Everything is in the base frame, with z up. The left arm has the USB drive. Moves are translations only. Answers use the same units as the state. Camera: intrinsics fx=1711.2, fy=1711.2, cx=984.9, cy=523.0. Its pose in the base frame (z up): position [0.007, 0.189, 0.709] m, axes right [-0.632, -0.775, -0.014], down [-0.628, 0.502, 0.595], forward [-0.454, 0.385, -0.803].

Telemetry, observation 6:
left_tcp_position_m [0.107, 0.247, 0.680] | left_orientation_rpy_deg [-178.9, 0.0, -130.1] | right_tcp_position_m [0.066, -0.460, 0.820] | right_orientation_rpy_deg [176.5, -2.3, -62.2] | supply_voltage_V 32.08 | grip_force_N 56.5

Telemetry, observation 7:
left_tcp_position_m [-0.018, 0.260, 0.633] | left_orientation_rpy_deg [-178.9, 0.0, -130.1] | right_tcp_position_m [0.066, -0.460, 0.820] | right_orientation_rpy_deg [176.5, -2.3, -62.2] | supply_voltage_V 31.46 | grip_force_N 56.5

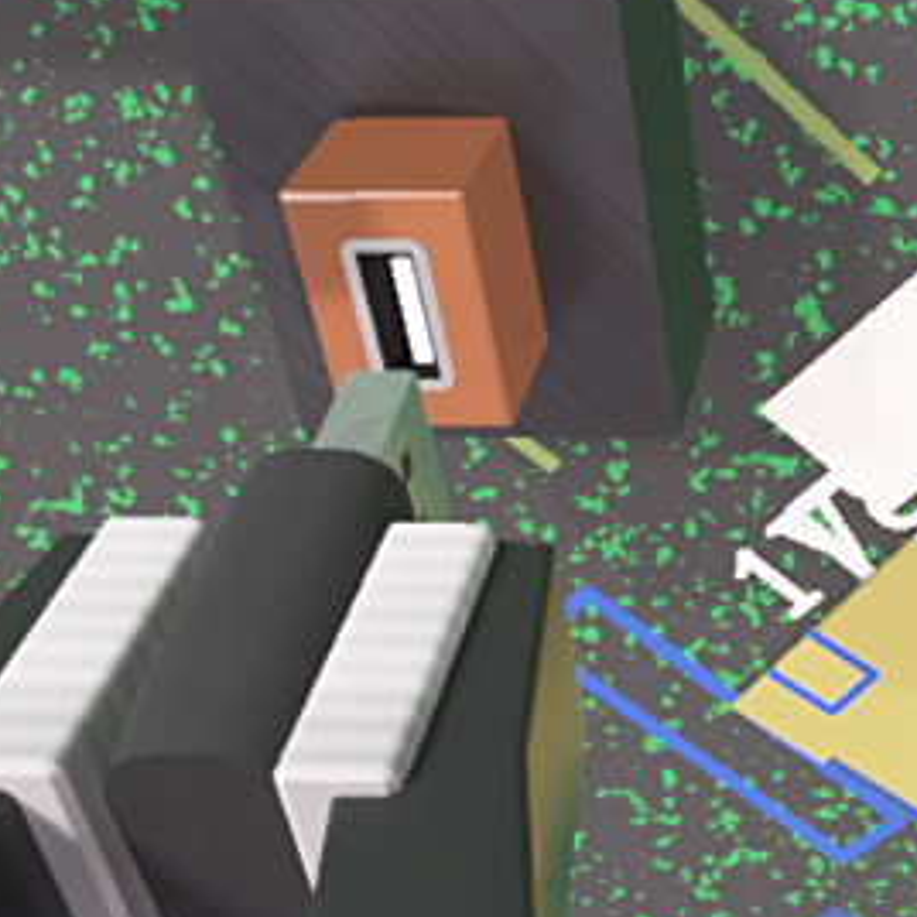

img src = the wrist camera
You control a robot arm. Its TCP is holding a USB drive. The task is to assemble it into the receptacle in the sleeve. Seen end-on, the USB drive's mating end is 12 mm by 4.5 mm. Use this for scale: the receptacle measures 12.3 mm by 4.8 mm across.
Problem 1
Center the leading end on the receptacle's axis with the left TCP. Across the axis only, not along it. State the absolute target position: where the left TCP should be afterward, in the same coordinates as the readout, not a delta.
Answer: [-0.017, 0.273, 0.633]

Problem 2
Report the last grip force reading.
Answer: 56.5 N
